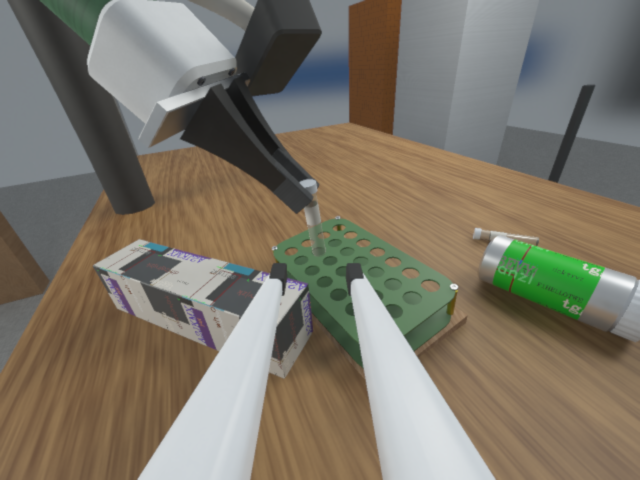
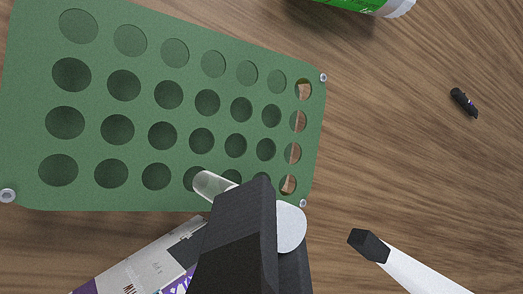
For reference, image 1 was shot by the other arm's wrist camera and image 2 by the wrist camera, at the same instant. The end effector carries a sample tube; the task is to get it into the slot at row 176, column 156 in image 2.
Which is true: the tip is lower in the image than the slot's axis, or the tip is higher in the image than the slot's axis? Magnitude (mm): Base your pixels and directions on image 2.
Higher, 1 mm

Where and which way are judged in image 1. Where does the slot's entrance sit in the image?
(312, 270)

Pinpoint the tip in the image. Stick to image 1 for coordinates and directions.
(319, 253)

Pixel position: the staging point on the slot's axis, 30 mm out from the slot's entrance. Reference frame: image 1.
(305, 240)

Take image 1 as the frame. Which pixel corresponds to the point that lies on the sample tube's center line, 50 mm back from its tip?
(308, 191)

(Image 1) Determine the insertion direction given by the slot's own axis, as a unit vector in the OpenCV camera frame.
[0.15, 0.81, 0.57]

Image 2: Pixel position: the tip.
(203, 182)

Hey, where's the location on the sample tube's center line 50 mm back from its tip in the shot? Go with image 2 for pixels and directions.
(275, 222)

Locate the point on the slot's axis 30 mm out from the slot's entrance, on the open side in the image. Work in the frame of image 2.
(177, 193)

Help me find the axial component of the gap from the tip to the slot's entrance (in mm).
23 mm

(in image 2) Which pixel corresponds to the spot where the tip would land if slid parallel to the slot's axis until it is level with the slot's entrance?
(185, 171)

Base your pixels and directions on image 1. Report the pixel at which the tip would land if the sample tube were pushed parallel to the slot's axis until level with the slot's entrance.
(323, 276)
